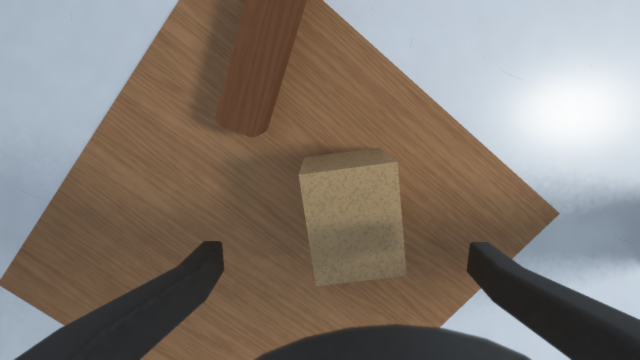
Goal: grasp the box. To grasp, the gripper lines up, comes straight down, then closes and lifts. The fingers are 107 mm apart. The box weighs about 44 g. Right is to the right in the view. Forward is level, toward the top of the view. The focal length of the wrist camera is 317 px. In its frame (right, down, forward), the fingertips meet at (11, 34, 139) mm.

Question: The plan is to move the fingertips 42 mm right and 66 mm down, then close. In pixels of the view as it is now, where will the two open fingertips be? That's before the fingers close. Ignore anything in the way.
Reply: (319, 208) and (487, 208)

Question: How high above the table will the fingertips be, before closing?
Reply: 20 mm

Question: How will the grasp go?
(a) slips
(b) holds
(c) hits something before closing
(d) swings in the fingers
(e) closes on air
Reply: c

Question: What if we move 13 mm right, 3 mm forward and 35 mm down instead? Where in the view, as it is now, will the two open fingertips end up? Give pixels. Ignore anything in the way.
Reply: (265, 221) and (463, 222)

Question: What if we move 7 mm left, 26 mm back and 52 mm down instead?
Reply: (241, 255) and (415, 256)
